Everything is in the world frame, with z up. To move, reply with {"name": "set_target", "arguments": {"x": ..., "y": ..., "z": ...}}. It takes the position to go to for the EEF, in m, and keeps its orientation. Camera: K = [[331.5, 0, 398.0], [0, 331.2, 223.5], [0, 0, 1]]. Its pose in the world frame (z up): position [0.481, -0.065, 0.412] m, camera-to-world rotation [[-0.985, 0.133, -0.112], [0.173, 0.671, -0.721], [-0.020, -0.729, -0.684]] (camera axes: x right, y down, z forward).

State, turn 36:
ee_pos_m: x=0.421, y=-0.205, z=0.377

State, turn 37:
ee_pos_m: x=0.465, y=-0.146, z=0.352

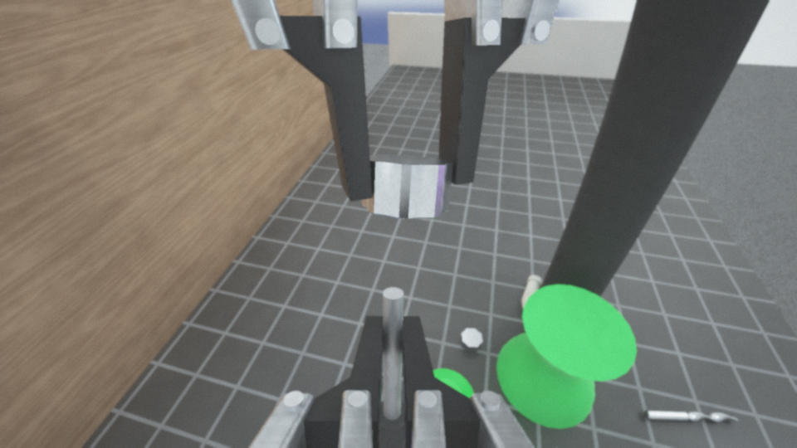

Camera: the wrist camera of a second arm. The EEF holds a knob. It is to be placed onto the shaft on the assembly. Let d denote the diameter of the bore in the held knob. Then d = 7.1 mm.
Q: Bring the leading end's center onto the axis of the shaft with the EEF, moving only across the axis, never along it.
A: {"name": "set_target", "arguments": {"x": 0.469, "y": -0.141, "z": 0.354}}
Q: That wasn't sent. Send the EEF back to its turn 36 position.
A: {"name": "set_target", "arguments": {"x": 0.421, "y": -0.205, "z": 0.377}}
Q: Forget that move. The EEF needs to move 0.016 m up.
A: {"name": "set_target", "arguments": {"x": 0.465, "y": -0.146, "z": 0.368}}
